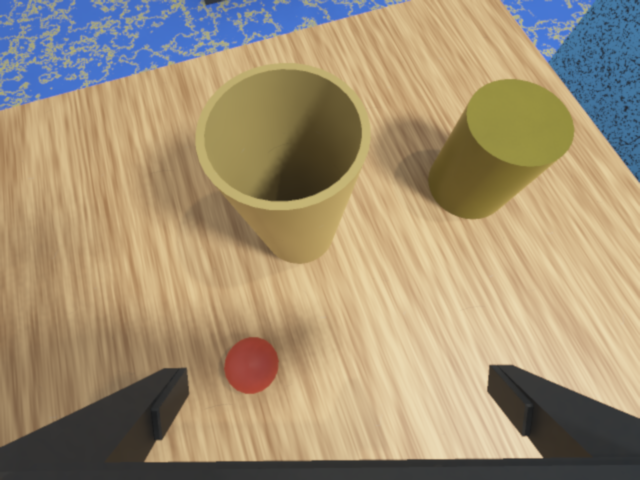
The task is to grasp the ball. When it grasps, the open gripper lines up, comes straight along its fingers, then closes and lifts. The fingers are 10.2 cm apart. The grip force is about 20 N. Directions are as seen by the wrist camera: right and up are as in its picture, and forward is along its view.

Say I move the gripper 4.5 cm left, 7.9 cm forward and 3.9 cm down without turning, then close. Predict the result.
It slips out as the fingers close.

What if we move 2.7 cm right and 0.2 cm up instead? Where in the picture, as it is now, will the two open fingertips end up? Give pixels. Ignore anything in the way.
(268, 374) and (567, 371)

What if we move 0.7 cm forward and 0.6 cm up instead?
(196, 356) and (477, 353)

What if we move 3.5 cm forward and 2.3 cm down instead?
(219, 399) and (448, 397)

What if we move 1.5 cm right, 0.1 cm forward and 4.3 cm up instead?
(233, 255) and (529, 252)
